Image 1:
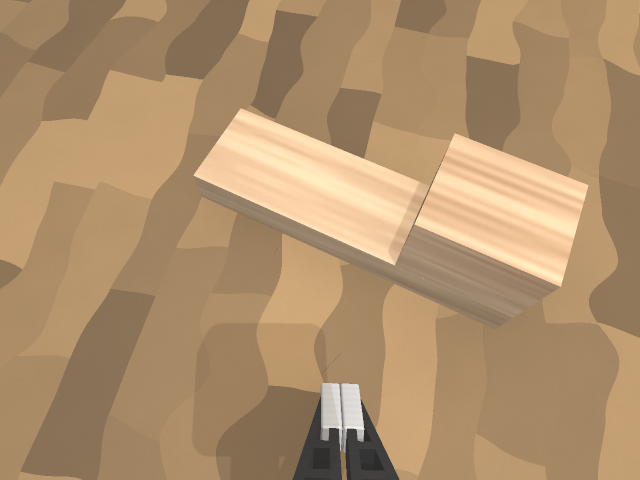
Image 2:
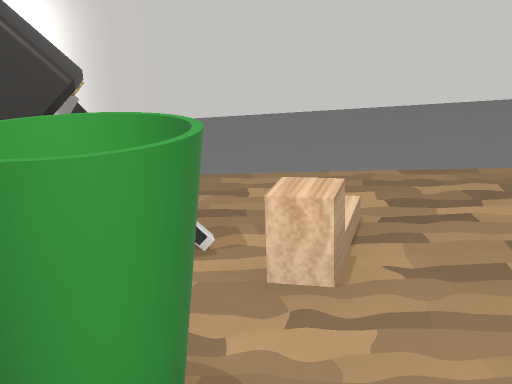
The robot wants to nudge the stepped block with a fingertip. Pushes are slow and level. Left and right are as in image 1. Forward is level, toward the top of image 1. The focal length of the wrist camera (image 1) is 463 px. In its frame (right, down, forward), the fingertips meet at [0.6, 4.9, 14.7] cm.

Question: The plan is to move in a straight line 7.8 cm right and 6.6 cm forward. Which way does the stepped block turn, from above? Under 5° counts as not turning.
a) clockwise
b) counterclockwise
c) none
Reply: b
